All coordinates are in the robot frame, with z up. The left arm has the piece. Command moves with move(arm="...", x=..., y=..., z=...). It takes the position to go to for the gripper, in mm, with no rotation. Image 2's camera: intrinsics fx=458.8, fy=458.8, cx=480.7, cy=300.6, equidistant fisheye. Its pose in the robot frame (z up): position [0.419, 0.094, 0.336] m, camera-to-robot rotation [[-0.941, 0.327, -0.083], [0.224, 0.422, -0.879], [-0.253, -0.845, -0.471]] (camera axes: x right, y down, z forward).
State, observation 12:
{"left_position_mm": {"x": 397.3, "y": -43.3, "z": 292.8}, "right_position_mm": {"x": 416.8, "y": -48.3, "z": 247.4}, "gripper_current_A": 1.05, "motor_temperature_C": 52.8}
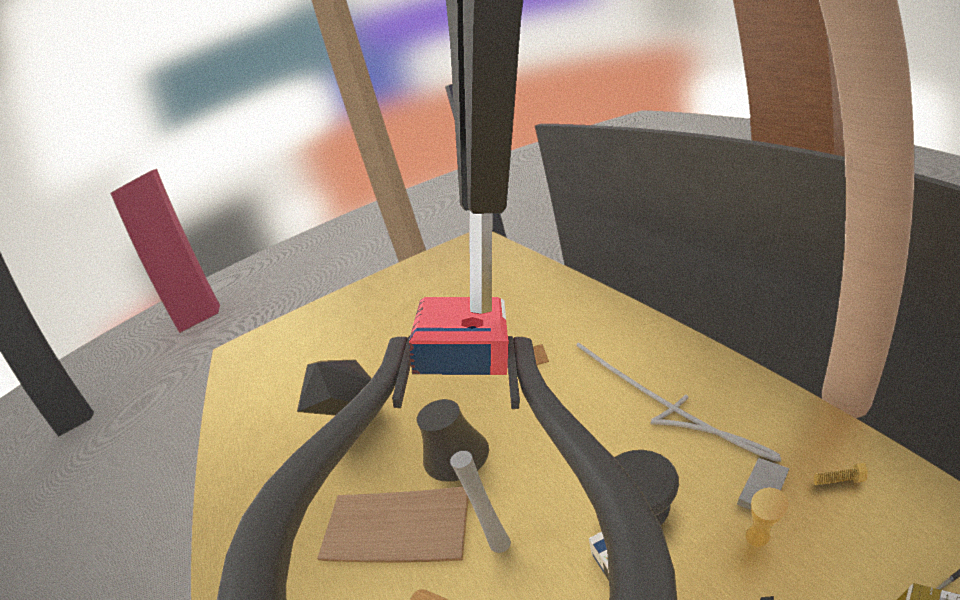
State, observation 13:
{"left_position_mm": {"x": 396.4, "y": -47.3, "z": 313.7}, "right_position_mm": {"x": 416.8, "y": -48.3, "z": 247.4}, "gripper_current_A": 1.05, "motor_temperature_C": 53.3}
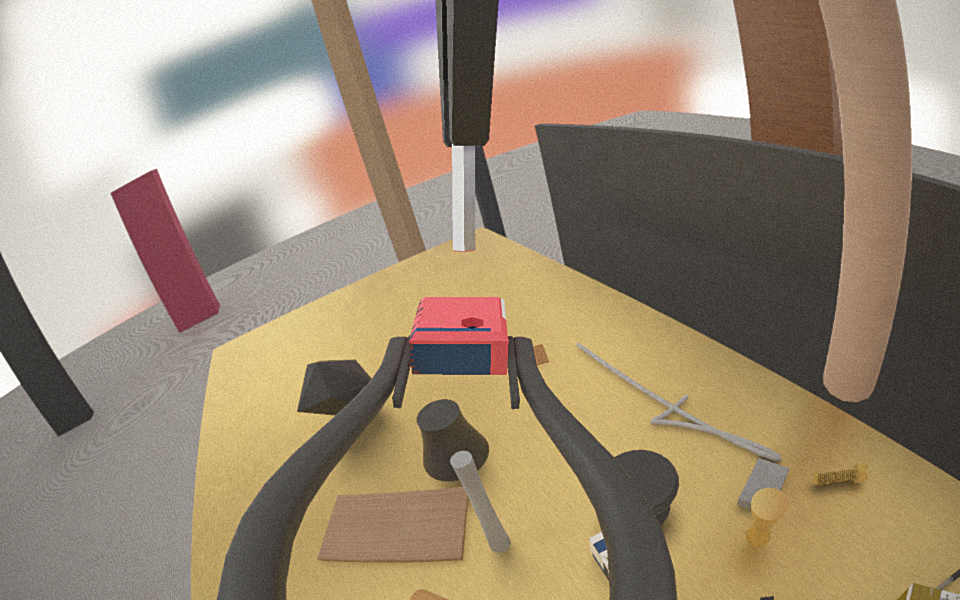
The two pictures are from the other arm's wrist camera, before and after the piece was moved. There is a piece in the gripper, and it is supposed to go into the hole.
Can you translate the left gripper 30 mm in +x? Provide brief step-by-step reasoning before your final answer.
Now at {"x": 396.4, "y": -47.3, "z": 313.7}
Move by {"x": 30.0, "y": 0.0, "z": 0.0}
x: 396.4 + 30.0 = 426.4
y: -47.3 + 0.0 = -47.3
z: 313.7 + 0.0 = 313.7
=> move(arm="left", x=426.4, y=-47.3, z=313.7)
